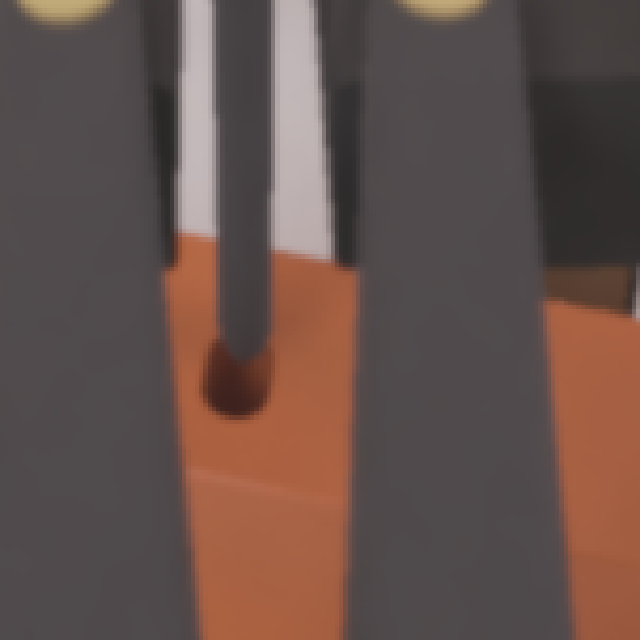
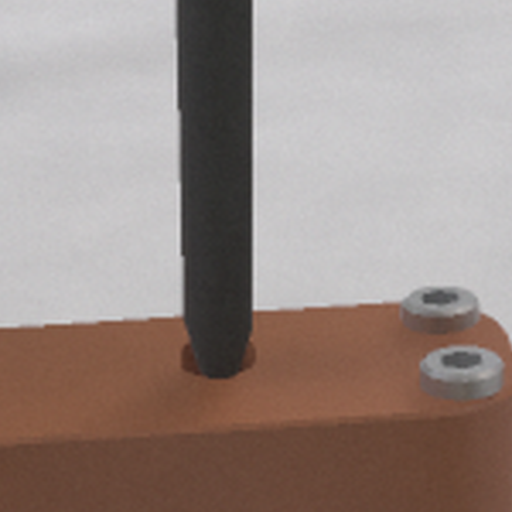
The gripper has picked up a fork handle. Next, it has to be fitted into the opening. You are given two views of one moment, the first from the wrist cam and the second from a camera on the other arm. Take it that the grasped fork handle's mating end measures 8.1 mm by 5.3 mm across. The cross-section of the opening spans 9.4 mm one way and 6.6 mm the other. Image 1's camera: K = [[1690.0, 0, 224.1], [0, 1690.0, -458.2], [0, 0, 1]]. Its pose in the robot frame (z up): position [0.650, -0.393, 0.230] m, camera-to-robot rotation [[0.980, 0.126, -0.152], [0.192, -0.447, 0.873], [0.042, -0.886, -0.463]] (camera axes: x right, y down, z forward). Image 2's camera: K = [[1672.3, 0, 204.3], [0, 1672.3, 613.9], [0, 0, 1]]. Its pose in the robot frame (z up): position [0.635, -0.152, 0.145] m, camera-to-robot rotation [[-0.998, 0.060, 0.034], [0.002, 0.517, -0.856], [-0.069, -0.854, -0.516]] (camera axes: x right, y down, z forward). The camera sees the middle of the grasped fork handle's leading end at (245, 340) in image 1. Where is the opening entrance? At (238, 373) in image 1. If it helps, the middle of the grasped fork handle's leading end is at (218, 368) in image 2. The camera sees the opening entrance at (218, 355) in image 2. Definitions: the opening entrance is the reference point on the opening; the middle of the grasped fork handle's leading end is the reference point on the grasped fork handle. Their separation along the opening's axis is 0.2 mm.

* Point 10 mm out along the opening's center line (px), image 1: (243, 301)
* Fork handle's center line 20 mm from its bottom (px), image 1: (244, 189)
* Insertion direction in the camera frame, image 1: [-0.04, 0.89, 0.46]
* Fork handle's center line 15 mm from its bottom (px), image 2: (215, 195)
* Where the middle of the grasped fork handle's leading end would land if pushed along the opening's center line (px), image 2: (218, 370)
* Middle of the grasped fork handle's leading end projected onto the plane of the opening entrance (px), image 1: (245, 341)

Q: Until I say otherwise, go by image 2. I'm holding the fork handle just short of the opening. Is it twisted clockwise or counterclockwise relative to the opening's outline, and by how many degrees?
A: Counterclockwise, 11.5 degrees.

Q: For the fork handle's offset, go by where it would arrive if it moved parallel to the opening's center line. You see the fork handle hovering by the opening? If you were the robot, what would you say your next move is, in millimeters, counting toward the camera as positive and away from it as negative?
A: -3.5 mm

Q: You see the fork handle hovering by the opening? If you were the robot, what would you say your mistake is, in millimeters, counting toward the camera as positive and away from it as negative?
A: +3.5 mm

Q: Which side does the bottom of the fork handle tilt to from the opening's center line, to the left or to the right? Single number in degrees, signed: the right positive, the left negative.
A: -3.0

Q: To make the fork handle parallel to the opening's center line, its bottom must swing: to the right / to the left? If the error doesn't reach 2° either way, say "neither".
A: Right

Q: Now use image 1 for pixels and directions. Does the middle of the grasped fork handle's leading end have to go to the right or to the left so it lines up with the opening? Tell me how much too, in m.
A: 0.0004 m left
